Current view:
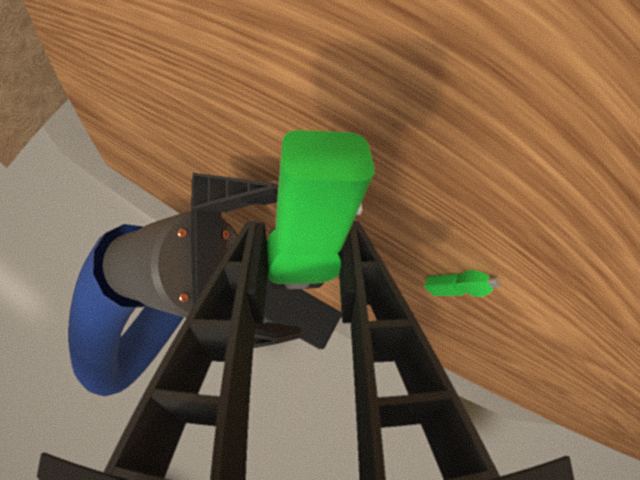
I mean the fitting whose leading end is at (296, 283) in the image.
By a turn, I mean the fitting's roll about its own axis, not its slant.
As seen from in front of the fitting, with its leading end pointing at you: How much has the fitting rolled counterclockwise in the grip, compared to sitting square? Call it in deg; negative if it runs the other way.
-4.6
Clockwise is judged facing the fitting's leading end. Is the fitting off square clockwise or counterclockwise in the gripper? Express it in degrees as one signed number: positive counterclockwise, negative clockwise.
-4.6
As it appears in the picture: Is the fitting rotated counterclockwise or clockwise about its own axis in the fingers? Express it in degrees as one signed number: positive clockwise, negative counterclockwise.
-4.6
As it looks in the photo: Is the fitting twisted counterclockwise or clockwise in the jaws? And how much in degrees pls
counterclockwise, 4.6°
